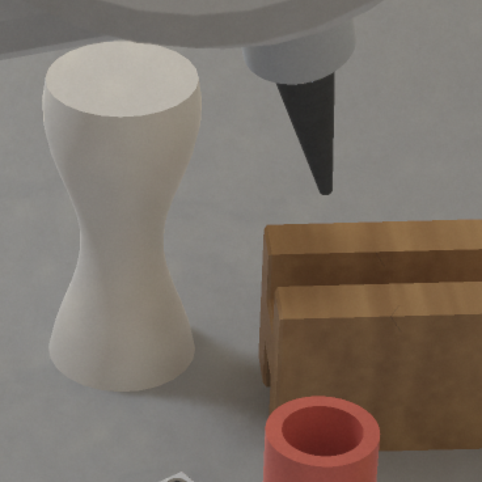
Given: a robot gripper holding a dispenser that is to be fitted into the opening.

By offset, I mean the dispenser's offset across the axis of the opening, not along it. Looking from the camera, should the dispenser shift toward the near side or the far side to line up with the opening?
Far side

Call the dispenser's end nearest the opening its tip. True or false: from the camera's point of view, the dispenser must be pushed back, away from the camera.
True

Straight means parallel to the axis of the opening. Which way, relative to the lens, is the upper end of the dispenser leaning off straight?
Toward the lens

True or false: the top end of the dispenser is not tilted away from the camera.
True

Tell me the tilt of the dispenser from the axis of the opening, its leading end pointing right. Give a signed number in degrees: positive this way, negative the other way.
9.4

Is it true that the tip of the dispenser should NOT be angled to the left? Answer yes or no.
no

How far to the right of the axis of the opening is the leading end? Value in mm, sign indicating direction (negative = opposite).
-2.1

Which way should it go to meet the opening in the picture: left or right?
Right

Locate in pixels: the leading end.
(325, 190)

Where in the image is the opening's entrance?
(322, 430)

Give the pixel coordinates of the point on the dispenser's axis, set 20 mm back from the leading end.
(311, 110)

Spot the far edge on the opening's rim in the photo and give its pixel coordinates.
(324, 406)

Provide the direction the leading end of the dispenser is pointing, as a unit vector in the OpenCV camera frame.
[0.22, 0.65, 0.73]

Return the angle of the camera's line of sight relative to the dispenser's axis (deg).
44.0 degrees

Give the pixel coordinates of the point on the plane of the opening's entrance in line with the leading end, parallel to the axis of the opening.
(311, 433)

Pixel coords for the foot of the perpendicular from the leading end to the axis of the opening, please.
(337, 188)
